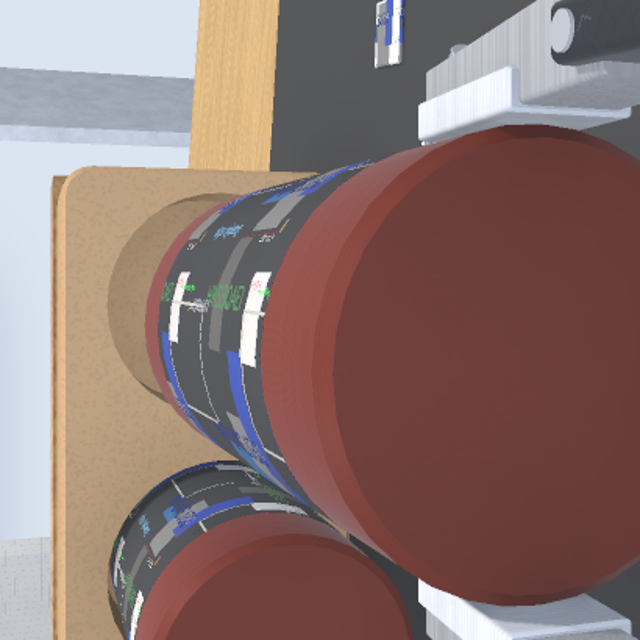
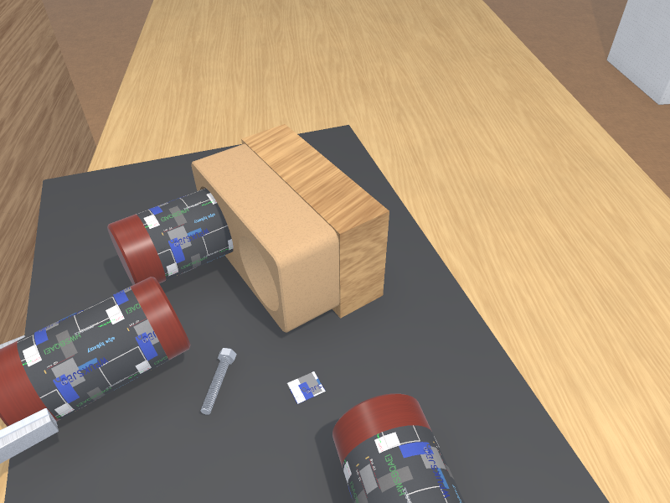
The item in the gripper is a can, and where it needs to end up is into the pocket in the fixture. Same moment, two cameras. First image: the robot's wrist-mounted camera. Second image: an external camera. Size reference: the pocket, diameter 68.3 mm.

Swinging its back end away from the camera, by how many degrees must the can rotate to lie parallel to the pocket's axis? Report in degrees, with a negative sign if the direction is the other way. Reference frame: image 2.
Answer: -3

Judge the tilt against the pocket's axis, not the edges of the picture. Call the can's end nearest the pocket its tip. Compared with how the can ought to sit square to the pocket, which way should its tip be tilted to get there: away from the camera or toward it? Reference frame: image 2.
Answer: Away from the camera

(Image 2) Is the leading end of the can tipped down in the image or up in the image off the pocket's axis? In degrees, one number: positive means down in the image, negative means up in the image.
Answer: -3

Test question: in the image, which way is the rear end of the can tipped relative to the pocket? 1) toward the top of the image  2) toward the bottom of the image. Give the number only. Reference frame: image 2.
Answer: 2

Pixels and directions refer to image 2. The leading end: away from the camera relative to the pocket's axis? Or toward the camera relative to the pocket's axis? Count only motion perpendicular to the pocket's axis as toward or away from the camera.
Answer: away
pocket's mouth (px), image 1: (222, 303)
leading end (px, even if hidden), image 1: (277, 322)
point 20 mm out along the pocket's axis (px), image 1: (233, 305)
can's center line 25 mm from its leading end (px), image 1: (309, 327)
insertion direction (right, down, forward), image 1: [-0.33, 0.00, 0.94]
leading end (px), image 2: (172, 311)
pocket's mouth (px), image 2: (258, 273)
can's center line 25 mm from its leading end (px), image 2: (141, 327)
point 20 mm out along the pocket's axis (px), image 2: (236, 284)
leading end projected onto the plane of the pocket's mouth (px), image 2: (256, 272)
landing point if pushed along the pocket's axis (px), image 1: (224, 311)
